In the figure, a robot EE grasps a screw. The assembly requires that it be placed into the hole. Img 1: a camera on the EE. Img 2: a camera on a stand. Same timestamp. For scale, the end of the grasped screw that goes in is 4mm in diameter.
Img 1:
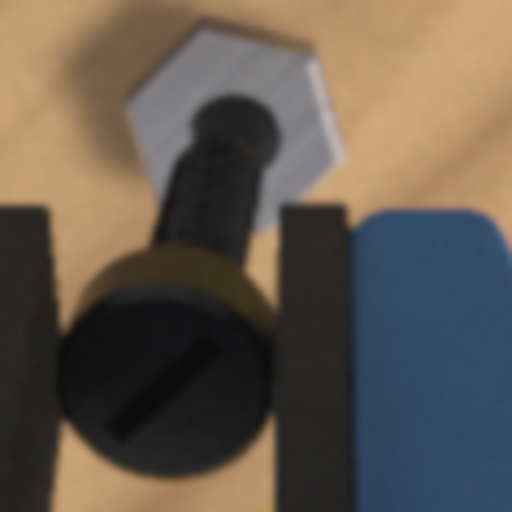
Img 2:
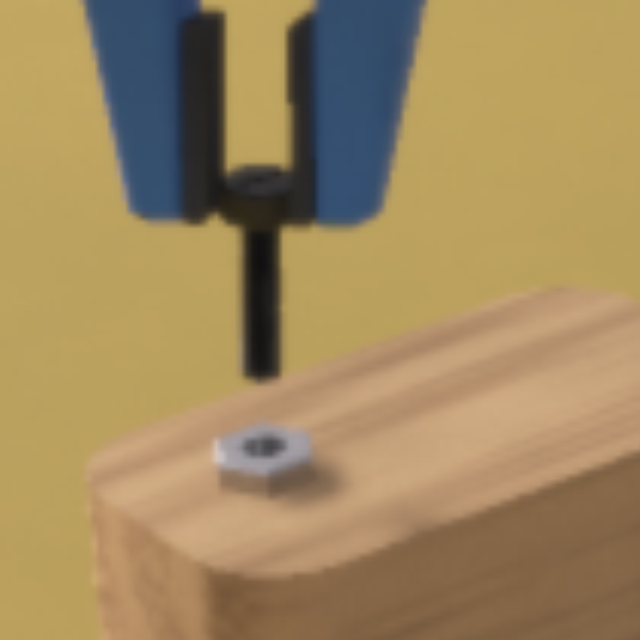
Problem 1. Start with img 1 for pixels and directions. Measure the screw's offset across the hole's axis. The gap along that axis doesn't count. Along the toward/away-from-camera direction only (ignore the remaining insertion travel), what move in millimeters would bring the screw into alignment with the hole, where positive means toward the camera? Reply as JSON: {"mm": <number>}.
{"mm": -1.1}
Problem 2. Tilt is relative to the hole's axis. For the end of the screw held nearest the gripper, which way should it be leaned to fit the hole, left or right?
right
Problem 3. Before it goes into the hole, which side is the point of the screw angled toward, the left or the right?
It's angled toward the right.
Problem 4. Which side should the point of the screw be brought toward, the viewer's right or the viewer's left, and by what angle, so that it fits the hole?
The viewer's left, 3°
